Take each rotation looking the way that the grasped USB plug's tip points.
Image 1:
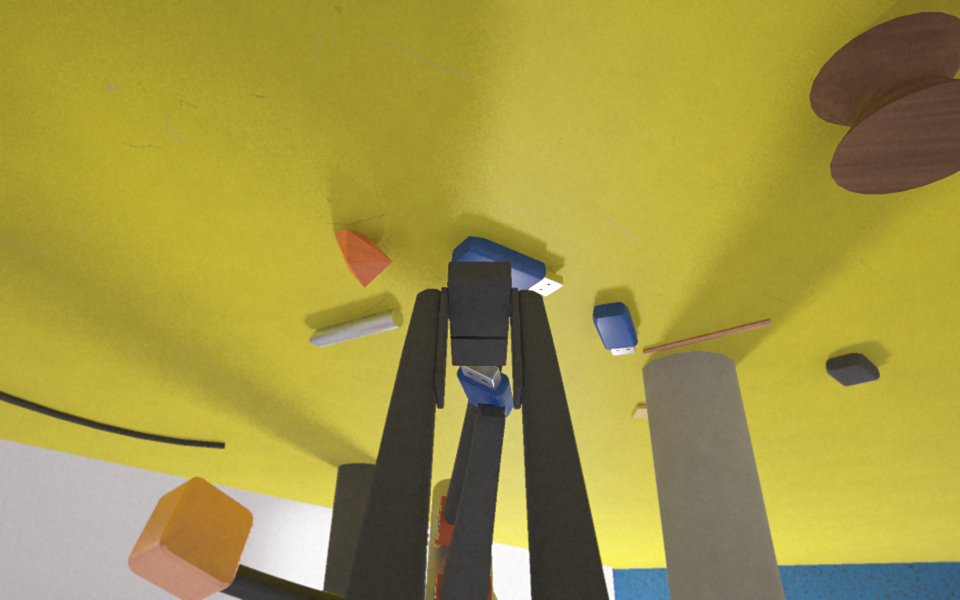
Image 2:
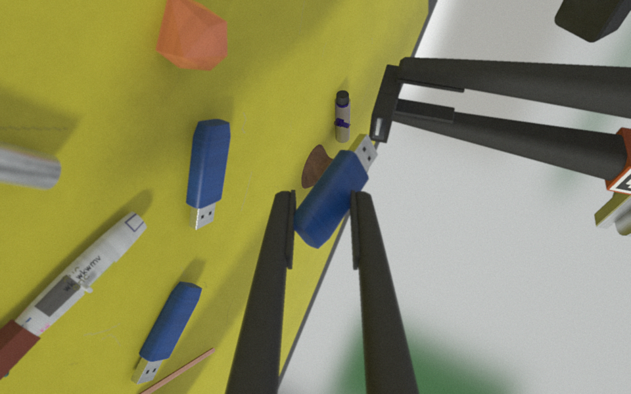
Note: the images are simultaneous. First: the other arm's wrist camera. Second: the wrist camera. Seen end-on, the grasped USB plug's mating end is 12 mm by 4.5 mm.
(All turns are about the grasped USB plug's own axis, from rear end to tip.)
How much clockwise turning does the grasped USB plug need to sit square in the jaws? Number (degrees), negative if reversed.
33
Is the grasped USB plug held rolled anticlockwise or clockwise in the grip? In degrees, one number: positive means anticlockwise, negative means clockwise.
33
